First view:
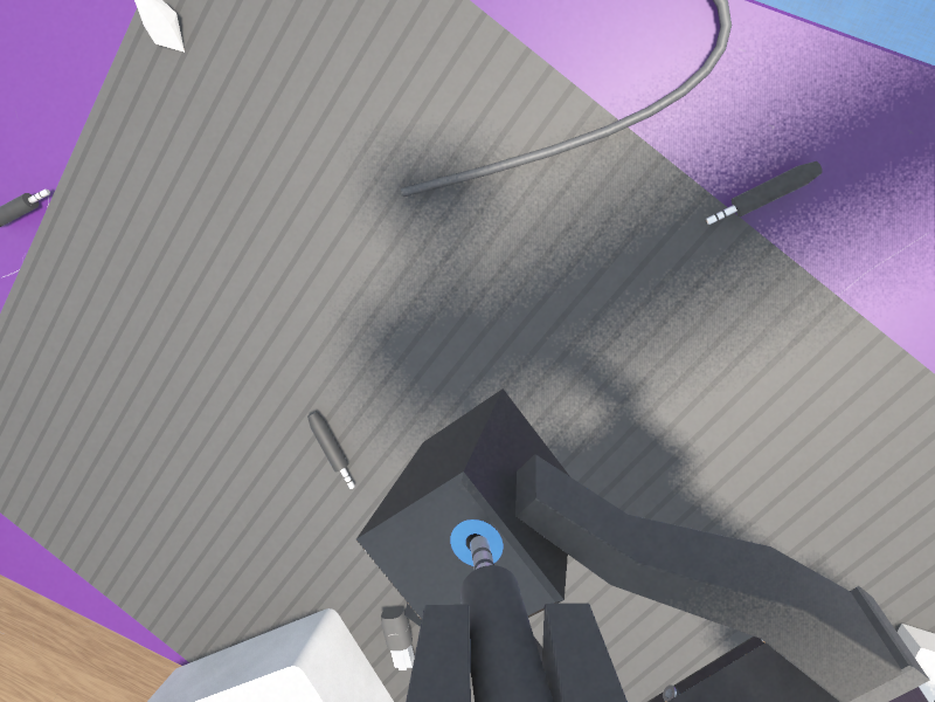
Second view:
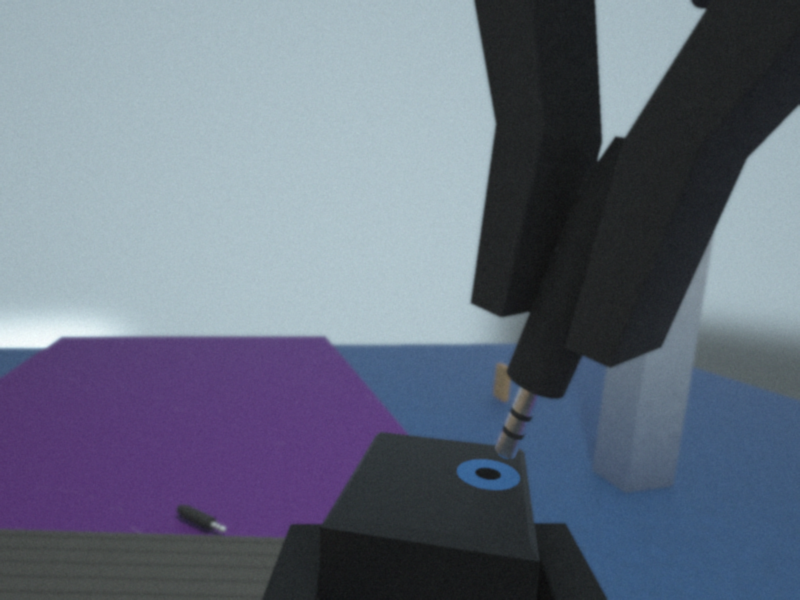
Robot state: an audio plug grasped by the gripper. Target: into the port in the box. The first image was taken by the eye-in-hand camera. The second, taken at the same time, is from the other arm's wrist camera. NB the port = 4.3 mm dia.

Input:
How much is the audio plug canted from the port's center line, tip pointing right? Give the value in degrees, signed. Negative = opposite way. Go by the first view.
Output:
-16.5
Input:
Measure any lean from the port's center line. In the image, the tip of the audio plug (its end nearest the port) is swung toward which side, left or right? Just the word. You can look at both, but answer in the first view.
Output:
left
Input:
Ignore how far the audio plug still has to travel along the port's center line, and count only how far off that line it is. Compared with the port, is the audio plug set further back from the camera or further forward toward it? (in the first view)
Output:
Further forward
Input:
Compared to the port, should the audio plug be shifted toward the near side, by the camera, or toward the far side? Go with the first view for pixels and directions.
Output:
Toward the far side, 3 mm.
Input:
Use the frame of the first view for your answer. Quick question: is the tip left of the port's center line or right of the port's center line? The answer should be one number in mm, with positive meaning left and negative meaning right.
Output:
0
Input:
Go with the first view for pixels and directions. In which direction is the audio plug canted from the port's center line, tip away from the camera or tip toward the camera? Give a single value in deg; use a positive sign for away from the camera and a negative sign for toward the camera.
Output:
8.1
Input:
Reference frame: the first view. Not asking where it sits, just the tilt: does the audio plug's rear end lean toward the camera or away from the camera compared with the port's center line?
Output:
Toward
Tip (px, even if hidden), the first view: [479, 543]
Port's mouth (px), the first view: [476, 543]
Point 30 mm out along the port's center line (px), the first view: [433, 669]
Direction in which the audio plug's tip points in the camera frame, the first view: [-0.10, -0.22, 0.97]
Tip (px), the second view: [504, 453]
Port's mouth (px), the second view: [488, 473]
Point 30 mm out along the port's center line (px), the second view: [499, 292]
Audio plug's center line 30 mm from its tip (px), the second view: [575, 287]
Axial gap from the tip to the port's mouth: 3 mm
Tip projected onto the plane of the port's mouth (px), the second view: [502, 472]
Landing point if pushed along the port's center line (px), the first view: [482, 533]
